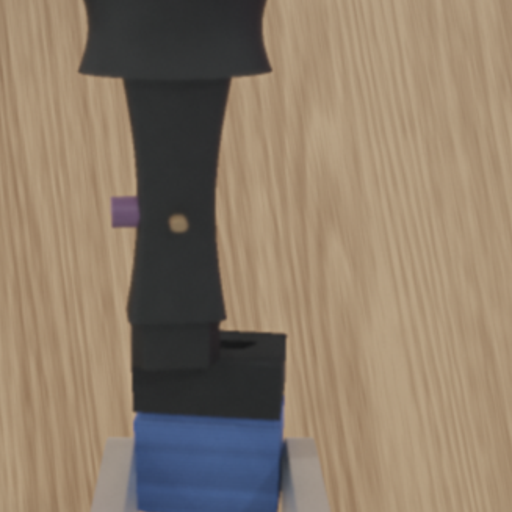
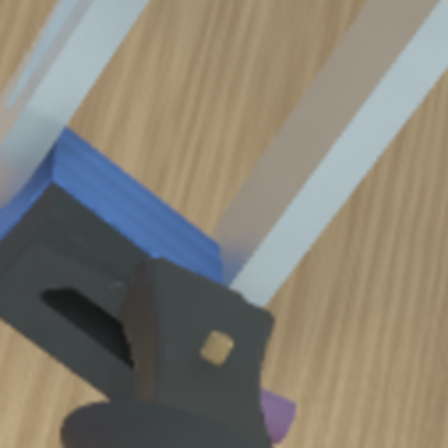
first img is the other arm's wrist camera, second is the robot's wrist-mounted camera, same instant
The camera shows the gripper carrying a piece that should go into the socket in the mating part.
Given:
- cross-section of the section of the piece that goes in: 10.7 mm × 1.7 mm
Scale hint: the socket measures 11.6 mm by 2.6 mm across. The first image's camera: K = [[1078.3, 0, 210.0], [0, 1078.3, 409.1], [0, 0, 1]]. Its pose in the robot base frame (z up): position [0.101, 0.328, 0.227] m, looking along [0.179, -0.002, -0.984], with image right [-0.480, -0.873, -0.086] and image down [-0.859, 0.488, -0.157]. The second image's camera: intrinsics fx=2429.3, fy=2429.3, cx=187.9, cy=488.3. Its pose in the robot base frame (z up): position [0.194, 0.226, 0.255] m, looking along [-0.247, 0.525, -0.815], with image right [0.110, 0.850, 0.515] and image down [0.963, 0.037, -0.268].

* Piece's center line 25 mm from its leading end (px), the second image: (199, 420)
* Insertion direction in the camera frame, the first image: [0.00, 0.88, 0.47]
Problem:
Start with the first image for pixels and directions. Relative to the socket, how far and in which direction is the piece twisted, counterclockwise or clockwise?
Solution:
It's twisted 14° counterclockwise.
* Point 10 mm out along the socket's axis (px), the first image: (210, 268)
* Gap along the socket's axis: 0.5 mm
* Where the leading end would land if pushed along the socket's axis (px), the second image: (196, 280)
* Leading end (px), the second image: (196, 282)
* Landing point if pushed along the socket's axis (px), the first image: (176, 369)
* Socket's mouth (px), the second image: (102, 327)
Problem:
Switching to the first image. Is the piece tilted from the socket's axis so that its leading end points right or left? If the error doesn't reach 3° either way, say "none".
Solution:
none
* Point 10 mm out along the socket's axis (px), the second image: (101, 381)
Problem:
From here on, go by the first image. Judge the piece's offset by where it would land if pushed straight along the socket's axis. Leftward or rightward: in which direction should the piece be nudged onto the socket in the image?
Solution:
Rightward
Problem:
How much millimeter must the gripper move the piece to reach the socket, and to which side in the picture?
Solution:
4.3 mm to the right
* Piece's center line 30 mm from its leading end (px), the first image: (176, 112)
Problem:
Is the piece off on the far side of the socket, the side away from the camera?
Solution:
No
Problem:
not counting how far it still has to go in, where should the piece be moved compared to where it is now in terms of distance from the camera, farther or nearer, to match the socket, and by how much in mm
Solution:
farther, 7.5 mm
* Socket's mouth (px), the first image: (210, 343)
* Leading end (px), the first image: (176, 366)
